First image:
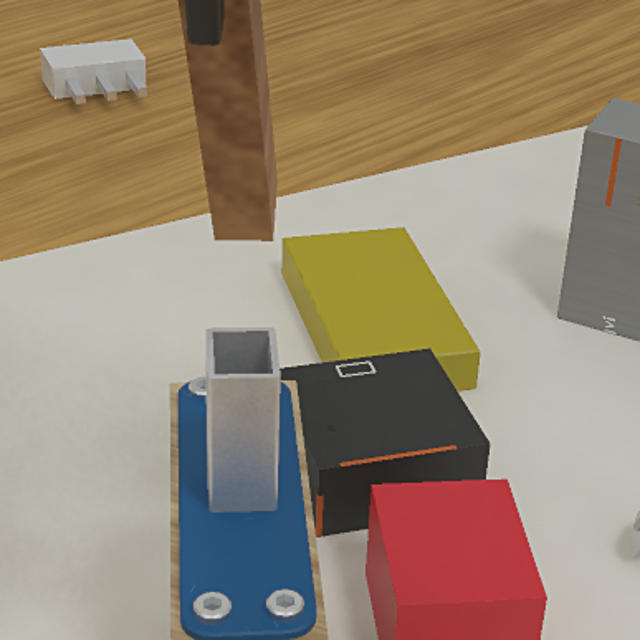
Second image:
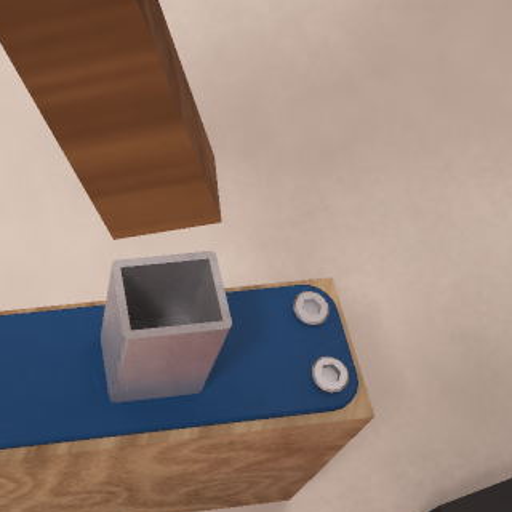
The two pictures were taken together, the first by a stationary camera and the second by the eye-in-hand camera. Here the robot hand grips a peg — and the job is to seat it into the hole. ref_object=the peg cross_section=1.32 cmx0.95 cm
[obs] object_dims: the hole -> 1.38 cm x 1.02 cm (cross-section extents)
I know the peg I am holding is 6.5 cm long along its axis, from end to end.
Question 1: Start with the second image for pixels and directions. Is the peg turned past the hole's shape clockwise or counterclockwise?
clockwise
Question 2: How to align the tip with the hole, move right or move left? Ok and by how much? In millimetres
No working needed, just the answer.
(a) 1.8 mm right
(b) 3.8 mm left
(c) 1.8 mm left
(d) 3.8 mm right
d
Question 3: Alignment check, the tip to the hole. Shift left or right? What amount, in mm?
right, 3.8 mm
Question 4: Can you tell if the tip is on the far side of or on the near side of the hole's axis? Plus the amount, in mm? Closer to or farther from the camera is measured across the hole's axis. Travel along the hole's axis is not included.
near side, 2.2 mm
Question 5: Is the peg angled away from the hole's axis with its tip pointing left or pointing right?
right
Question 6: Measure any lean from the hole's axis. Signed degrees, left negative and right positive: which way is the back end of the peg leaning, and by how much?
-20°
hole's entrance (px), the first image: (242, 352)
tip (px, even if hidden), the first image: (247, 214)
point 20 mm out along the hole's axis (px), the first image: (242, 254)
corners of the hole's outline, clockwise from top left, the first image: (212, 331), (268, 330), (272, 373), (214, 374)
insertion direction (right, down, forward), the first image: [-0.06, 0.82, 0.58]
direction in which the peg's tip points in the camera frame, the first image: [0.01, 0.57, 0.82]
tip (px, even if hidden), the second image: (166, 201)
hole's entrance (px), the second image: (170, 293)
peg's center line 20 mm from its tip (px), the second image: (122, 104)
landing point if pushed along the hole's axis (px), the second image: (142, 299)
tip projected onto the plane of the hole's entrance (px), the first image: (245, 365)
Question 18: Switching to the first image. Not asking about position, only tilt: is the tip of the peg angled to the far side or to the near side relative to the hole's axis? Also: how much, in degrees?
far side, 20 degrees
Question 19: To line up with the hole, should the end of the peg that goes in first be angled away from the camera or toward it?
toward
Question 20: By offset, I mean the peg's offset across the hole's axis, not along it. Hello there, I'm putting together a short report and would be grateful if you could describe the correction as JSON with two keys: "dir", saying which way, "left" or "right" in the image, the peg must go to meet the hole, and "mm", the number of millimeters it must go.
{"dir": "left", "mm": 0.7}
